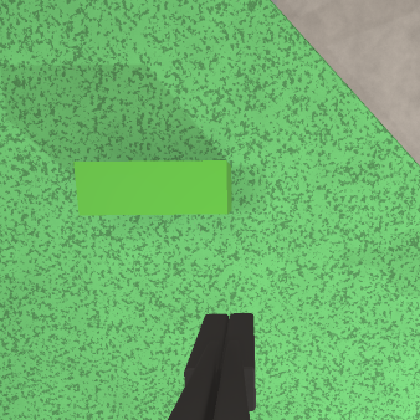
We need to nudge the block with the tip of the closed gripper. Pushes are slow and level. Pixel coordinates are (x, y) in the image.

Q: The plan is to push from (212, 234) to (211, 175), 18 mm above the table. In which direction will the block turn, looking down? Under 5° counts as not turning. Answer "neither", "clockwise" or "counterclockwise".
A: counterclockwise
